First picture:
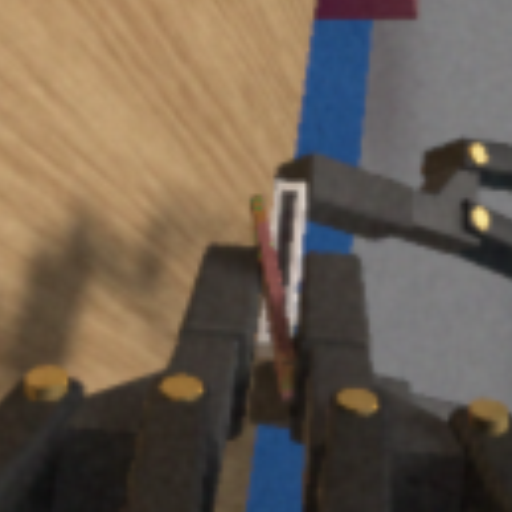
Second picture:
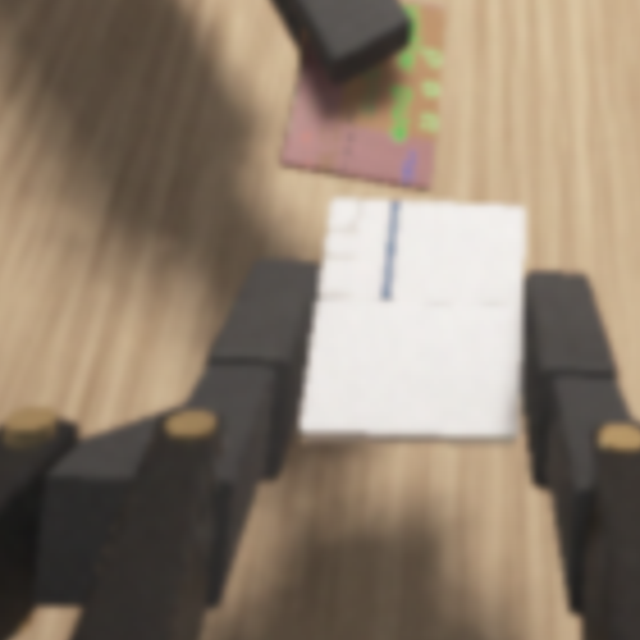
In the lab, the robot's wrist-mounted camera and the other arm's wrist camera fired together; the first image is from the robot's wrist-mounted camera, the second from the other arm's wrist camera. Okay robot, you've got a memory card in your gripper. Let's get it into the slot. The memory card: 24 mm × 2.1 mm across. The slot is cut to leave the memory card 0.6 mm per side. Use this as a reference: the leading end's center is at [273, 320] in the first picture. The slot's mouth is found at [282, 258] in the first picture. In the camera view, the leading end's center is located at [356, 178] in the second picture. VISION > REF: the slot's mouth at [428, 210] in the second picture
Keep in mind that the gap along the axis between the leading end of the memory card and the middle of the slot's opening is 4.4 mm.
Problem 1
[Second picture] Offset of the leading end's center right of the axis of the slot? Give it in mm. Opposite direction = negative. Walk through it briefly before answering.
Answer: Leading end at [356, 178], slot at [428, 210]
Gap along the axis ≈ 4.4 mm
Pushed straight in, it lands at [352, 207]
Its miss has a component of 75.5 px left
Scale that way ≈ 6.62 px/mm
Offset = 75.5 / 6.62 = 11.4 mm
=> -11.4

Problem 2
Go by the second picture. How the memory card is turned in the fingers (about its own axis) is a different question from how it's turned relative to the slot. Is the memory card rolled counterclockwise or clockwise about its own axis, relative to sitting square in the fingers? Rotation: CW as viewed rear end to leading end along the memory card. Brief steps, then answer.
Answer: Across its leading end, its midline runs from [280, 165] to [429, 191]
Square in the fingers, that would run from [277, 174] to [434, 182]
So it's rolled about 19° counterclockwise
=> Counterclockwise

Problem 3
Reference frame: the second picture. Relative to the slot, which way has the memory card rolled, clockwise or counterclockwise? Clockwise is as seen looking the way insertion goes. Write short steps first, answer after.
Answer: Across its leading end, its midline runs from [280, 165] to [429, 191]
Matched to the slot, that would run from [277, 174] to [434, 182]
So it's rolled about 19° counterclockwise
=> Counterclockwise

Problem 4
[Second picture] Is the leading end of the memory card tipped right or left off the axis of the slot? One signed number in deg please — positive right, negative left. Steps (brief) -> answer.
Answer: Leading end at [356, 178]
10 mm back along its center line: [364, 116]
If it were straight, that would be at [364, 116]
The difference has a component of 0.0 px right
At about 6.28 px/mm, that's 0.0 / 6.28 = 0.0 mm
Its rear end leans asin(0.0 / 10) = 0° that way
=> 0
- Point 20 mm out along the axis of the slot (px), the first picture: [283, 226]
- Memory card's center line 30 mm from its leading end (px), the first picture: [272, 277]
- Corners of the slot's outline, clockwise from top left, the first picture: [281, 189], [297, 190], [284, 334], [266, 332]
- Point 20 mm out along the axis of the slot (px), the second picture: [438, 86]
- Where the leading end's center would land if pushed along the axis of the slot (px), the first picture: [273, 326]

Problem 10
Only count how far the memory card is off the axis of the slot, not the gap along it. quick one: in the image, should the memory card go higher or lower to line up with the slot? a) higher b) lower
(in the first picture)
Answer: a

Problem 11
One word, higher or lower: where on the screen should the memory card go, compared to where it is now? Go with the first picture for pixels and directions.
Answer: higher
